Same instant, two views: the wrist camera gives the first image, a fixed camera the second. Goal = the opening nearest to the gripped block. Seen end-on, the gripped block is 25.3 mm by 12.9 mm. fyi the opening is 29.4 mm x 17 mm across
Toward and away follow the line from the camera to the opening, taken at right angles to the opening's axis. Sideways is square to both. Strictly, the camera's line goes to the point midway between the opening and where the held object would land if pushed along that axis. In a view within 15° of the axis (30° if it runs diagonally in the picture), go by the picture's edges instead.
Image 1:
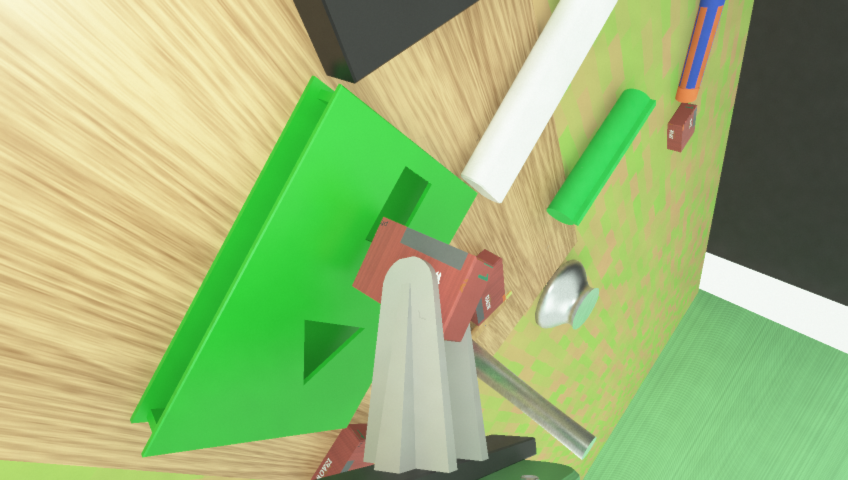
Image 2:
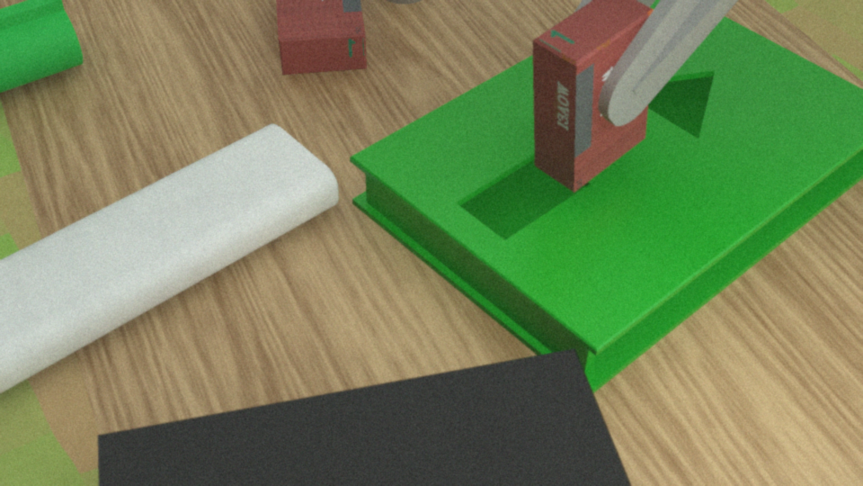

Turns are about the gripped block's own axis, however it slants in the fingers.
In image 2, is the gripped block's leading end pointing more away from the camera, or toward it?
Away
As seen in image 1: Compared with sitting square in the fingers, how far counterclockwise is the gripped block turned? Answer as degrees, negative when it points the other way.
0
